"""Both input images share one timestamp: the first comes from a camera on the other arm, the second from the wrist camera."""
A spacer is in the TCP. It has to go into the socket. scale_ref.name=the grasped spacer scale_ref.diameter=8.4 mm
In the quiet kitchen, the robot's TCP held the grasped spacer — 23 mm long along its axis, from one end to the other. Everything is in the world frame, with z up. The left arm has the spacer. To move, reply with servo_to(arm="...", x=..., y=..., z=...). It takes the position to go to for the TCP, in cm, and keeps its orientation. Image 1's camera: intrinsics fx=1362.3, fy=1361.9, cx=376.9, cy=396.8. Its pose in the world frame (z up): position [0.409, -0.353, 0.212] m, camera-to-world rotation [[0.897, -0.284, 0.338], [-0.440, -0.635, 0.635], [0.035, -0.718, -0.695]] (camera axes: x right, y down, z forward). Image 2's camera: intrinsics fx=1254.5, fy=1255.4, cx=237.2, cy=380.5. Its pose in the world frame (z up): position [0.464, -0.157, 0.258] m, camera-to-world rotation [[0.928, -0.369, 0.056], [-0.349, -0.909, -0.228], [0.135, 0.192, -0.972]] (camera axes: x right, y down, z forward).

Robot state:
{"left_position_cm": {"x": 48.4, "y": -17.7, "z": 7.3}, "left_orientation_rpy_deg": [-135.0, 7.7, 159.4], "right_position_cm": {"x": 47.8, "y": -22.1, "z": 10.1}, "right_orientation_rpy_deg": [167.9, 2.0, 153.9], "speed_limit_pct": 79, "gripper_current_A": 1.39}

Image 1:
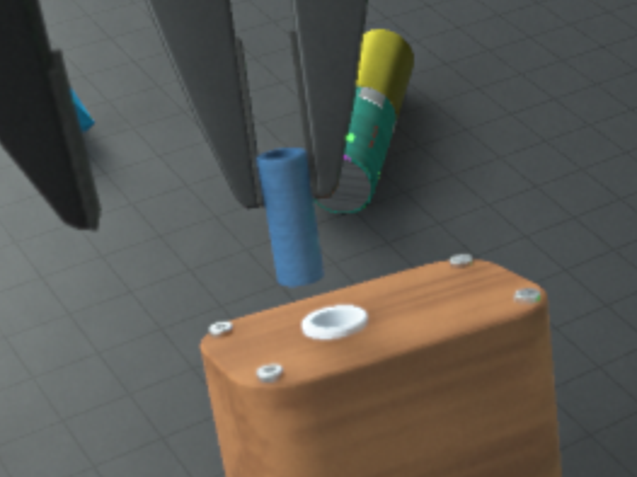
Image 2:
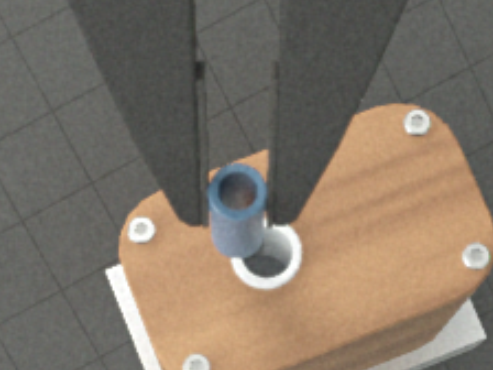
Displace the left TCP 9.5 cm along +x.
servo_to(arm="left", x=57.9, y=-17.7, z=7.3)

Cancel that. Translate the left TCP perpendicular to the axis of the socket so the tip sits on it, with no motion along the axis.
servo_to(arm="left", x=48.8, y=-18.0, z=7.4)
